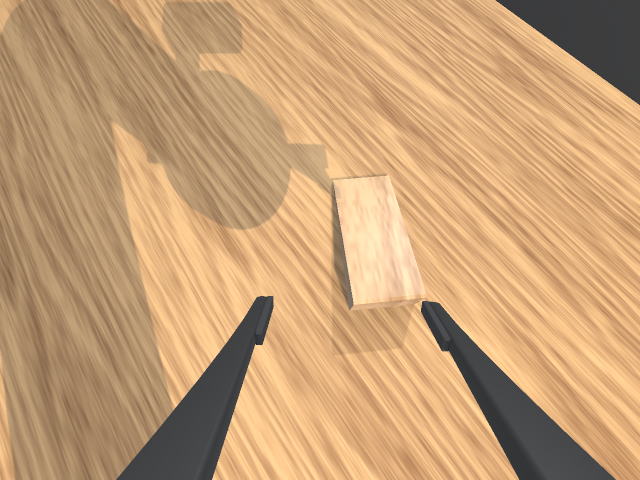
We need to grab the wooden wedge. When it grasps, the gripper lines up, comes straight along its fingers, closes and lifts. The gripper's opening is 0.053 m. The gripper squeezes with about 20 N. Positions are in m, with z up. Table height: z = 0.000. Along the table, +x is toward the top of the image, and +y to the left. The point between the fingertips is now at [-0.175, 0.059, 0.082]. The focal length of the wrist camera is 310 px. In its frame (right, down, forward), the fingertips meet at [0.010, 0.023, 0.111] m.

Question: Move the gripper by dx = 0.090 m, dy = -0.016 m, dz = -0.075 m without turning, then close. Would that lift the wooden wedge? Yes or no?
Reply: No
